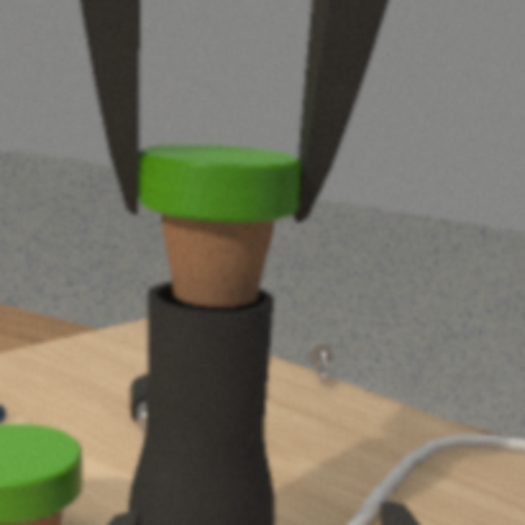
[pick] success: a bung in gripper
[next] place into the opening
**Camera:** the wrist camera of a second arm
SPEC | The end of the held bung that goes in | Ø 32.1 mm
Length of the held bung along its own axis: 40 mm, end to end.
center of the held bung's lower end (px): (215,294)
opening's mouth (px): (211,295)
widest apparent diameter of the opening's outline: 109 px
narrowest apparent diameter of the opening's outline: 30 px
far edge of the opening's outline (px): (212,281)
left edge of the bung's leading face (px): (174,292)
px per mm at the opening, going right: 3.4
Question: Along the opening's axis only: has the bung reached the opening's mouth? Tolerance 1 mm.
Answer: yes
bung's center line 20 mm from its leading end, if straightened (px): (218,226)
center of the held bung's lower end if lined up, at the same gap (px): (211,294)
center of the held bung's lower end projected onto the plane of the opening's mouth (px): (215,295)
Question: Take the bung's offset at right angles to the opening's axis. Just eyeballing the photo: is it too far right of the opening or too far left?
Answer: It's too far right.
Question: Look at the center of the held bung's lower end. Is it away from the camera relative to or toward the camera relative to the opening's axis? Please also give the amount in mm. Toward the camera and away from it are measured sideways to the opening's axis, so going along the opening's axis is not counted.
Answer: Hard to tell from this view: probably between 3.0 mm toward and 9.0 mm away. I'd look again from closer, or from another side.
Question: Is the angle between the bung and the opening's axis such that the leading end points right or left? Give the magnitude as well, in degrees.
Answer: right, 1°
